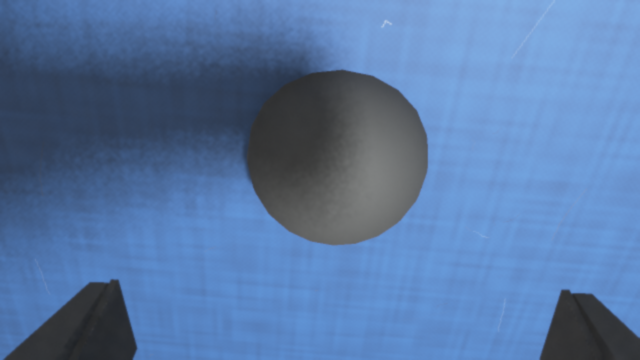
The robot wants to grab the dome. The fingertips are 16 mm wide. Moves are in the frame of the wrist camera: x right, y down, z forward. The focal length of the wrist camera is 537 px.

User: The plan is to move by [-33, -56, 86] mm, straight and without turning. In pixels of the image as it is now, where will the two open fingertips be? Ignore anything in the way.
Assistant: [120, 73] and [328, 75]

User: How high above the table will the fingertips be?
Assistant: 29 mm

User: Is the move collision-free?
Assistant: Yes
